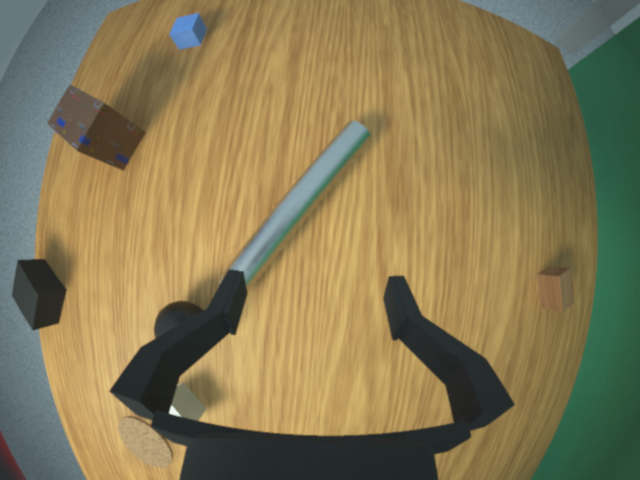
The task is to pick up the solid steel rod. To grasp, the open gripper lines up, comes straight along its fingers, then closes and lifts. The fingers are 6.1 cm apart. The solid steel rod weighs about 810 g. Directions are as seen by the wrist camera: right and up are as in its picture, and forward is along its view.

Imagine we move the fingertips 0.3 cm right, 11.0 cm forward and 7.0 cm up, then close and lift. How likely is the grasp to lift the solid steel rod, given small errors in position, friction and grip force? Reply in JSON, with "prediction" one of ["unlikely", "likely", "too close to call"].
{"prediction": "unlikely"}
